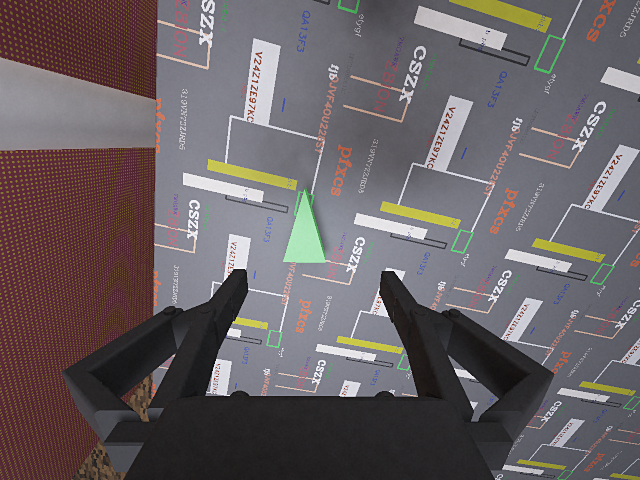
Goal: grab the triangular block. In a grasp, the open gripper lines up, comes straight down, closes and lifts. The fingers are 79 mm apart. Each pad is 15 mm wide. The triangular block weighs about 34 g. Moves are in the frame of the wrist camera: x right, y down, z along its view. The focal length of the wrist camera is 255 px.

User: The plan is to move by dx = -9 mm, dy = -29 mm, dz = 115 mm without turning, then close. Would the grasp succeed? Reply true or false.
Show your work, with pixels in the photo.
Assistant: Open fingertips: [270, 235] and [346, 236]
Their height above the table: 7 mm
Way in: clear.
The fingers overlap it by 16 mm from their tips.
Width at the pads: 34 mm
Once gripped, the pads press on it about 15° from head-on.
Weight: about 34 g
Center of mass: [304, 235], 2 mm horizontally from the middle of where it's gripped
The pads can hold that.
Answer: true
